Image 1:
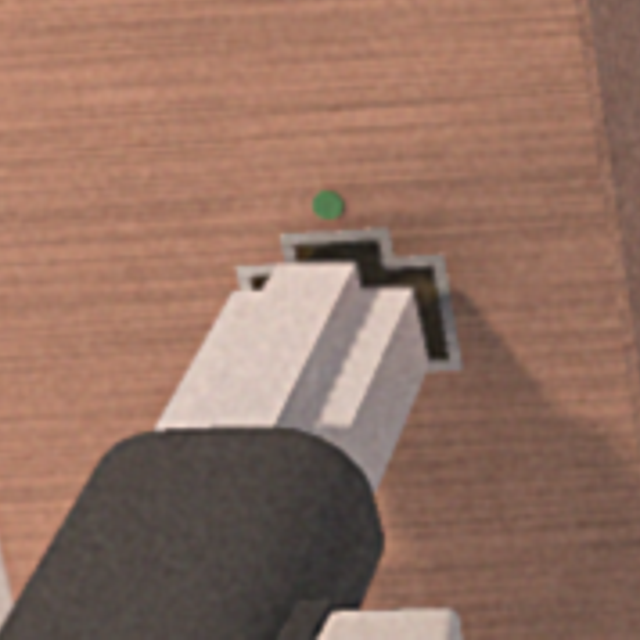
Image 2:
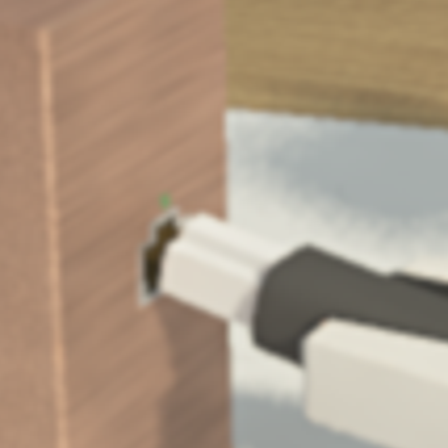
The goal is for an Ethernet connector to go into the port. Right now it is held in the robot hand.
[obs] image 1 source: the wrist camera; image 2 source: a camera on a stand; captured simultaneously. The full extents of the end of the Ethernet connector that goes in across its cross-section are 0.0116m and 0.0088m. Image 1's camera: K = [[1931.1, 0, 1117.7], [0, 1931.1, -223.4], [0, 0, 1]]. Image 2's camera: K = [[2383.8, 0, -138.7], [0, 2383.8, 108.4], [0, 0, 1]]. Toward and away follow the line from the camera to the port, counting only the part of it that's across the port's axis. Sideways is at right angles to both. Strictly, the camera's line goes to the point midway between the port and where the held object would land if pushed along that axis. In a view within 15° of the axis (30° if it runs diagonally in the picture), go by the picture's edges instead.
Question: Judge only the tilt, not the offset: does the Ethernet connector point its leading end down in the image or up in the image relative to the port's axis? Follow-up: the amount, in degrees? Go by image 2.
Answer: 10° up
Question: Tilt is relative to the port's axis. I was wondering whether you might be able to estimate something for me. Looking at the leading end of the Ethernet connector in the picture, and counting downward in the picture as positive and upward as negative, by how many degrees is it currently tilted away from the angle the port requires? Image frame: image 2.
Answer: -10°
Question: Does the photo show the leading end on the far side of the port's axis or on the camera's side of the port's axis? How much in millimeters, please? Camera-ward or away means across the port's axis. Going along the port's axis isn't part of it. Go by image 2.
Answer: 0.4 mm to the camera's side
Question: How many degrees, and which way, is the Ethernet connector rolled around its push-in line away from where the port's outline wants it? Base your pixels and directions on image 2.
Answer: 2° clockwise.
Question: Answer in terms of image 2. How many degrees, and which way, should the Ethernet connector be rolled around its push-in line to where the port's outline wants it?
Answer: 2° counterclockwise.
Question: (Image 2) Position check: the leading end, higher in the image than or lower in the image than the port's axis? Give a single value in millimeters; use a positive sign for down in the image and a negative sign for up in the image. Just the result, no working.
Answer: -1.2
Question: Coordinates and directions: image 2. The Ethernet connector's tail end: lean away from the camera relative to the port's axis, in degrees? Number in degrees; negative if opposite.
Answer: 4
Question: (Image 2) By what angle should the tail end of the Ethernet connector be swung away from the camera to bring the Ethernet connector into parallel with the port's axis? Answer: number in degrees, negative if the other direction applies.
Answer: -4
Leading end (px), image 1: (333, 326)
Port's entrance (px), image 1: (350, 318)
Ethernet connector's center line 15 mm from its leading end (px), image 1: (245, 505)
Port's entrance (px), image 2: (165, 259)
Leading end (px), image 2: (184, 254)
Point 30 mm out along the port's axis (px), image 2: (365, 300)
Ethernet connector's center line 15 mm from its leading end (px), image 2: (280, 294)
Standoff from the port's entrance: 2.9 mm
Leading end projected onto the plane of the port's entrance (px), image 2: (165, 250)
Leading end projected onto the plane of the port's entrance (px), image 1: (349, 302)
